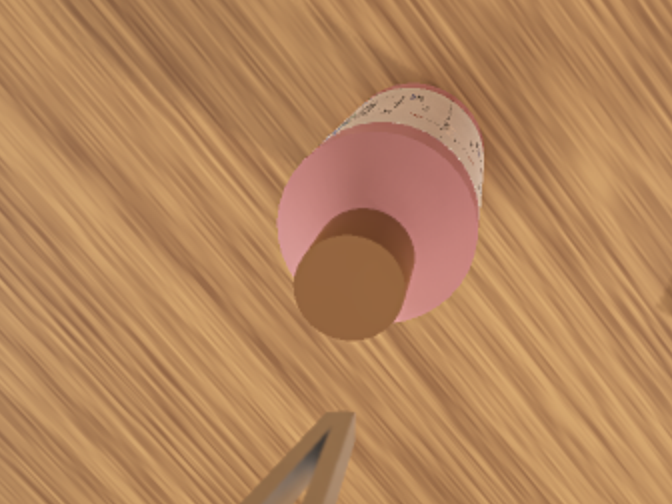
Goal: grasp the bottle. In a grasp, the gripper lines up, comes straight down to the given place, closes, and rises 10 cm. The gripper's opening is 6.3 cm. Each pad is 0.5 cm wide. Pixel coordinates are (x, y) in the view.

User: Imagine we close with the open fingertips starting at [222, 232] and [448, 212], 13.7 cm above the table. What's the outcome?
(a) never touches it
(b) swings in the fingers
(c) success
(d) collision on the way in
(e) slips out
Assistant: e
